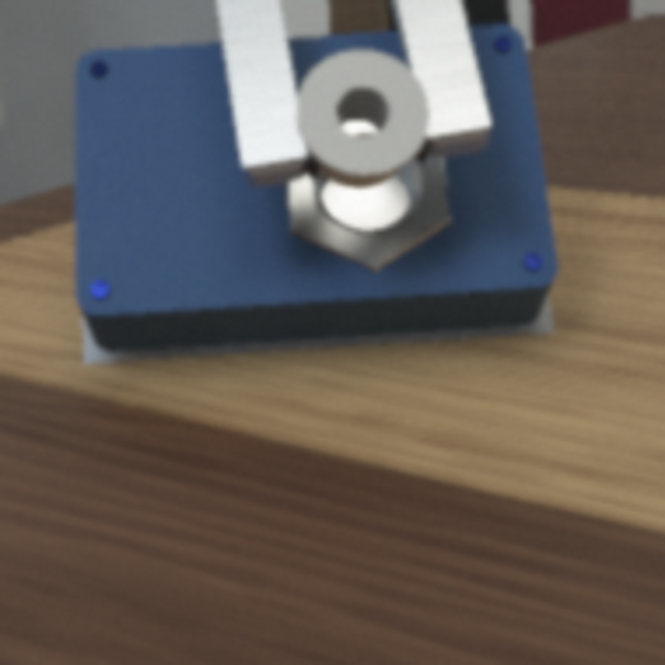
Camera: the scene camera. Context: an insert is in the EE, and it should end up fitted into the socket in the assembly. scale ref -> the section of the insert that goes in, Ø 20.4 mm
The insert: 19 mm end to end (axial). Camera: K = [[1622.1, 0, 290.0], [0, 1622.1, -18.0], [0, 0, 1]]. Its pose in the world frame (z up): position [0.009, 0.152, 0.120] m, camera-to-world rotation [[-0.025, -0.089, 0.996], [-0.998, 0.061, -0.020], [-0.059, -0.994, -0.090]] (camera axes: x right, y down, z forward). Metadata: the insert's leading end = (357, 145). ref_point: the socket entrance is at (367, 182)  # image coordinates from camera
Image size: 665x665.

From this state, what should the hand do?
Tilt the insert's tail end 2.1° left, pivoting on its leading end. Move the insert 2.7 mm right. Then guide it straight in.
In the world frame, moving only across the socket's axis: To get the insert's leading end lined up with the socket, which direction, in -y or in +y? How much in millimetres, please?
2.7 mm -y
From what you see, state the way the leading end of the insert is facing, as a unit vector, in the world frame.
[0.84, 0.03, -0.54]
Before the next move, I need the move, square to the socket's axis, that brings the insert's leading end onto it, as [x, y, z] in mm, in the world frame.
[-0.1, -2.7, -0.1]
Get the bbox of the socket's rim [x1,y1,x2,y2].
[321, 139, 413, 225]
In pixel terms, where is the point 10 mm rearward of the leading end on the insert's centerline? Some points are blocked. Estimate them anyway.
(360, 127)
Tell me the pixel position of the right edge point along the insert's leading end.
(404, 149)
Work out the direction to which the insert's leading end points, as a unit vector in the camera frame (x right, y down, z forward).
[-0.02, 0.46, 0.89]
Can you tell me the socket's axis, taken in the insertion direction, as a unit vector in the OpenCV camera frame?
[0.01, 0.48, 0.88]
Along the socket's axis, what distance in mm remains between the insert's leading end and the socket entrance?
21.4 mm
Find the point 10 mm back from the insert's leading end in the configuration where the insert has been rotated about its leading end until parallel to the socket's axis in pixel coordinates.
(358, 126)
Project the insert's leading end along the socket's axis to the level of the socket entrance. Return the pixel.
(355, 182)
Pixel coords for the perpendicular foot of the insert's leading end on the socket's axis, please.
(370, 145)
